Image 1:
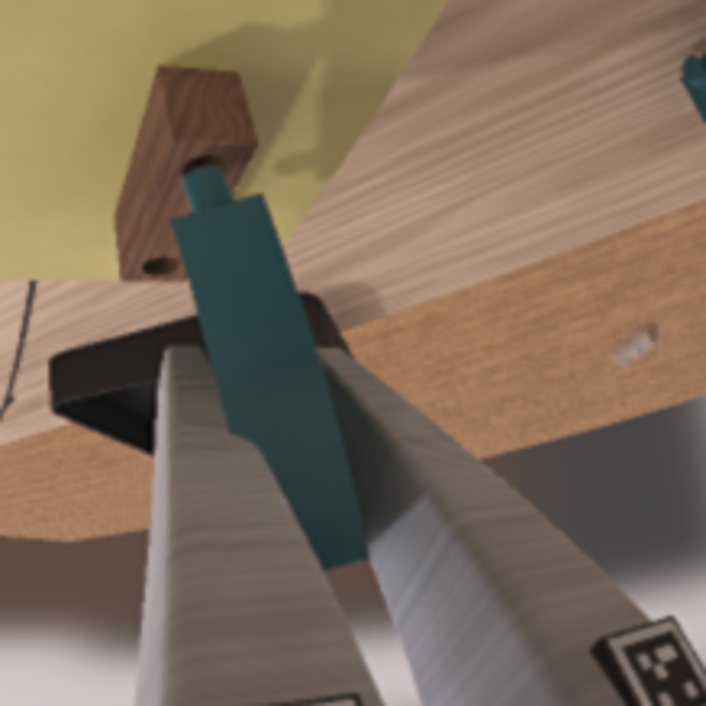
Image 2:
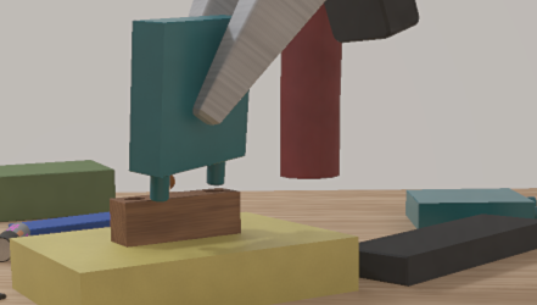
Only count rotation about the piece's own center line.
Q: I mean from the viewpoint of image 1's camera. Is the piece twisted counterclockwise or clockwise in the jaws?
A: counterclockwise

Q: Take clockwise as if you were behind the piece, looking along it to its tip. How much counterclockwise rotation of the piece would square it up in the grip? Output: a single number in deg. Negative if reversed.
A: -23.3
